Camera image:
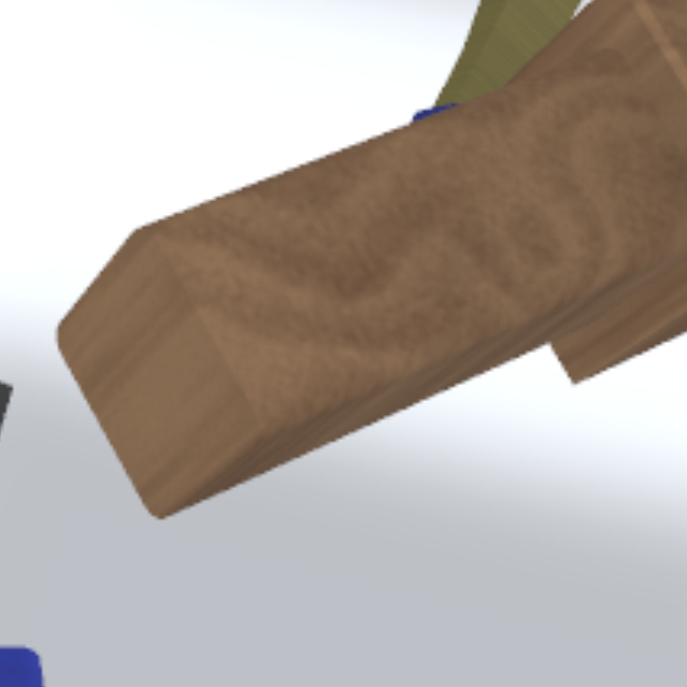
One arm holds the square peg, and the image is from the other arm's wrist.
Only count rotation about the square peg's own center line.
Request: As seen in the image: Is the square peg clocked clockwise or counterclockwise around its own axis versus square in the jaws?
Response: Counterclockwise

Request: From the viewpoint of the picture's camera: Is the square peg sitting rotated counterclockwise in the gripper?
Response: Yes

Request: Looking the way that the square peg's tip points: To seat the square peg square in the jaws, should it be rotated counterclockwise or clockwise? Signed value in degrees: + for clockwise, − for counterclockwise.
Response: -26

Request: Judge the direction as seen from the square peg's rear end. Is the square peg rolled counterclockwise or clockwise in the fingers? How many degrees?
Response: Clockwise, 26°
